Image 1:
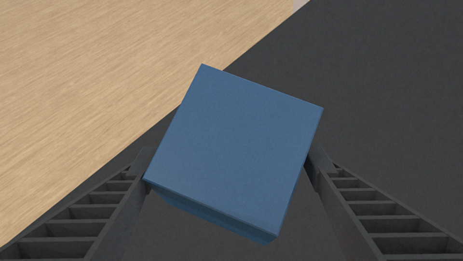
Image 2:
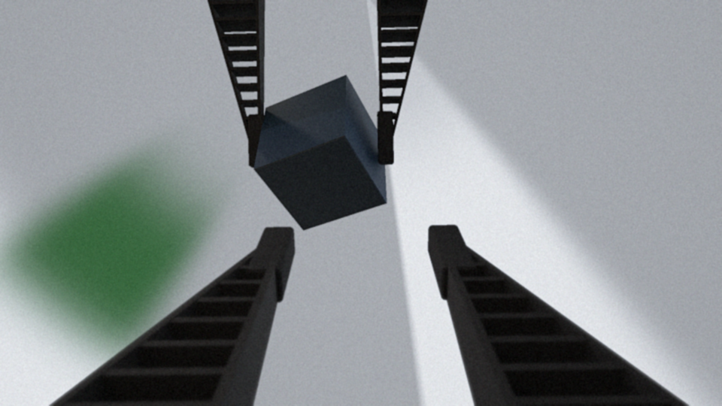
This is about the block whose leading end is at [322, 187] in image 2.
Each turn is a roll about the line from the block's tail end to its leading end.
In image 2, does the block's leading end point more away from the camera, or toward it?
Toward

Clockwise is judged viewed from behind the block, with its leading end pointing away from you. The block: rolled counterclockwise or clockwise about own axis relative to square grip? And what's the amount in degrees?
Clockwise, 23°

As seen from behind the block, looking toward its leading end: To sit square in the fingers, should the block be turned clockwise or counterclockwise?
Counterclockwise

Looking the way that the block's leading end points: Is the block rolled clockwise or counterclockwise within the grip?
Clockwise
